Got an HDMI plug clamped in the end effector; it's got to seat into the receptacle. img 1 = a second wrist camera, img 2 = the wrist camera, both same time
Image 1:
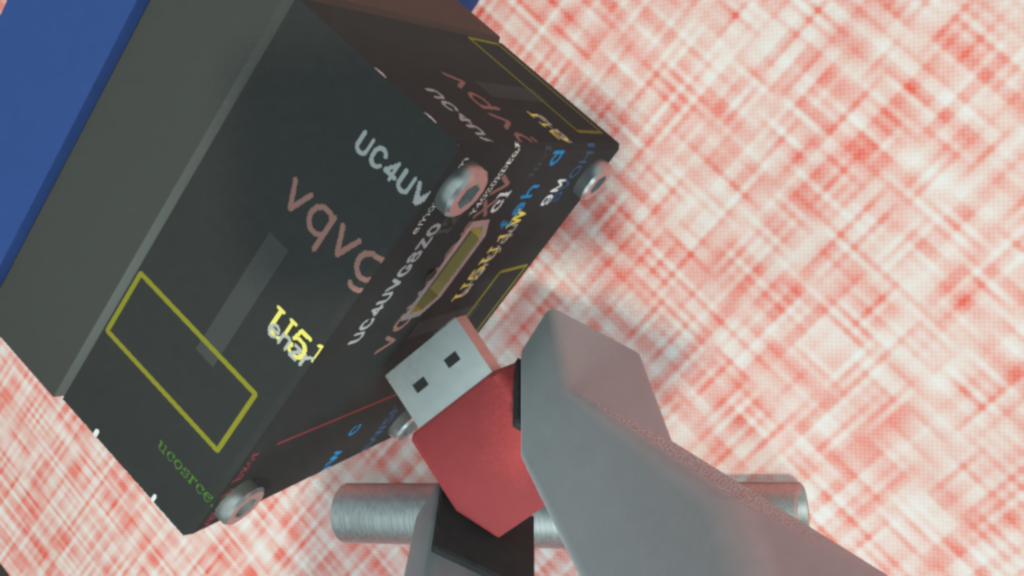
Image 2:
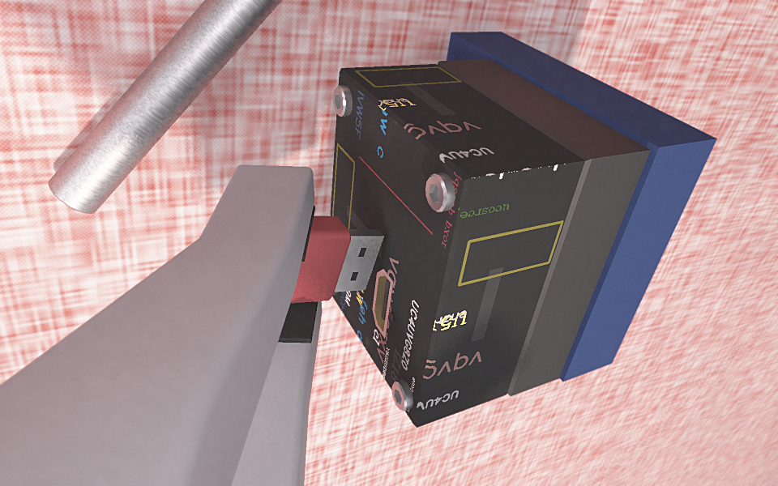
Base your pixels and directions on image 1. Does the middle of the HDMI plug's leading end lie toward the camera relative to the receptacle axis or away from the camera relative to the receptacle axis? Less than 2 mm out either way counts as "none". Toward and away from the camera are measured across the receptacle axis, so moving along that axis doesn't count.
Away
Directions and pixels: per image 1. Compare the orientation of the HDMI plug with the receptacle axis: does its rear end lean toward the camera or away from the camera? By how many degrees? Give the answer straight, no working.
Away, 4°
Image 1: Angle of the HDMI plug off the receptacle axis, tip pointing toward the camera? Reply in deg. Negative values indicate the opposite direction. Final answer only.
4
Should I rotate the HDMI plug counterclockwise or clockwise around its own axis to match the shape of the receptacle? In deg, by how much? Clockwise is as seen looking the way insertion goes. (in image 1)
0°
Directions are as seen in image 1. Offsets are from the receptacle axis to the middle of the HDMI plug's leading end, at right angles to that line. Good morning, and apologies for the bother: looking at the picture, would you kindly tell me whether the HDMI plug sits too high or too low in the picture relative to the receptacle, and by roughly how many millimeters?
Too low, by 9.0 mm
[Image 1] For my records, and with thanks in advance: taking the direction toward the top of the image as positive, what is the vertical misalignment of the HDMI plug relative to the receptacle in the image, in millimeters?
-9.0 mm
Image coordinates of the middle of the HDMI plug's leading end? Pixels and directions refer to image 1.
(427, 343)
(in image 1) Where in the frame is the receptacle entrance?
(449, 269)
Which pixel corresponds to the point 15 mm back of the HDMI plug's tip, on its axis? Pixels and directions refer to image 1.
(488, 436)
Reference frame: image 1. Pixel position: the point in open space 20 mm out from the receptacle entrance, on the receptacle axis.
(560, 374)
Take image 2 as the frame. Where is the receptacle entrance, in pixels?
(381, 301)
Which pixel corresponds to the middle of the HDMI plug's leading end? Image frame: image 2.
(370, 257)
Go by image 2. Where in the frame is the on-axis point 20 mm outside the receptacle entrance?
(297, 321)
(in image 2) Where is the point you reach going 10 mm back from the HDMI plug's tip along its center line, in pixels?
(329, 259)
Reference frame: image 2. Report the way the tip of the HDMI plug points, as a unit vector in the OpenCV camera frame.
[0.81, -0.01, 0.58]
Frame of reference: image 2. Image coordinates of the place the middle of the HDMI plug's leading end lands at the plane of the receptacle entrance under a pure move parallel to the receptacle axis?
(382, 255)
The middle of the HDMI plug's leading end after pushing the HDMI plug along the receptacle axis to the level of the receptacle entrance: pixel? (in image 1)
(412, 329)
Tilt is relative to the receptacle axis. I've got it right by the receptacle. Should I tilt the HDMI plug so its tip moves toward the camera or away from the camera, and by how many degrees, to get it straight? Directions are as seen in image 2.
Tip toward the camera, 10°
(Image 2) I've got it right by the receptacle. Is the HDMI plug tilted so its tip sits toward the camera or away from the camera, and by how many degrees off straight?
Tip away from the camera, 10°
